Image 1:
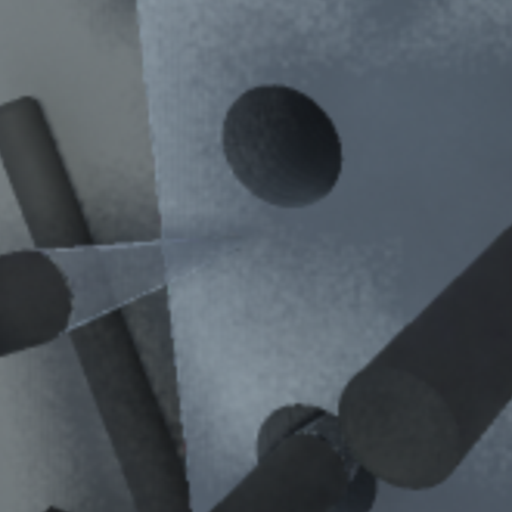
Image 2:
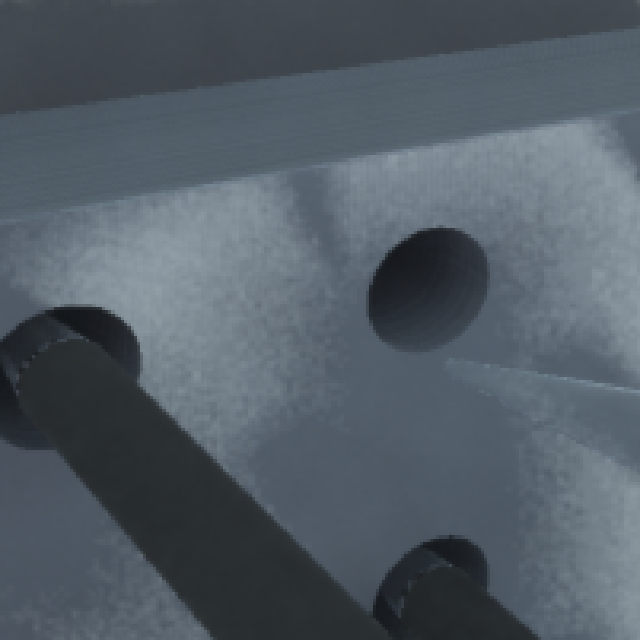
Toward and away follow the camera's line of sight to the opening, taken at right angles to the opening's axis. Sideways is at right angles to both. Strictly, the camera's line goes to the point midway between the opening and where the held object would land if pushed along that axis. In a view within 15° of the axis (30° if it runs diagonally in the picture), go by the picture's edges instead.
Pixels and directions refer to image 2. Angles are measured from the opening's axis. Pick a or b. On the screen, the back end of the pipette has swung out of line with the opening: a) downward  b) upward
b
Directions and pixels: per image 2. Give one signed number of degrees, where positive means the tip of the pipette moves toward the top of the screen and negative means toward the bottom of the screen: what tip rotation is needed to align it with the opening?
10
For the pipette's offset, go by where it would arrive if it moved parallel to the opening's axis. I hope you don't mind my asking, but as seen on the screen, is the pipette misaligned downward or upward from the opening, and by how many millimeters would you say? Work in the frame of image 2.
Downward, 4.7 mm
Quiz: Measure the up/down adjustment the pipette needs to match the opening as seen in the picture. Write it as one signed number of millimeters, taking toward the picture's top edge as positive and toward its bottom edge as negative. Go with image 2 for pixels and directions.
+4.7 mm
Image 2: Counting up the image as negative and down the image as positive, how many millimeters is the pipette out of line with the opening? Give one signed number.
+4.7 mm
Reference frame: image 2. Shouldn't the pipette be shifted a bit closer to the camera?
No
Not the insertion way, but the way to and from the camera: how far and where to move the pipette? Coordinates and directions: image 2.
3.2 mm farther from the camera
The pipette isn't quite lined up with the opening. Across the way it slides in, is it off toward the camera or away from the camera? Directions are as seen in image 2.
toward
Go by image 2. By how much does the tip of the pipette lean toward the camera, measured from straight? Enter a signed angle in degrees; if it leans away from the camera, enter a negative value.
2°
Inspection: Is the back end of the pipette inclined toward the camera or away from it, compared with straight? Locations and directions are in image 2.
The back end is inclined 2° away from the camera.
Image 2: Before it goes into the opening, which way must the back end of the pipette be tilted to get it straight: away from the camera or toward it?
The back end must be tilted 2° toward the camera.
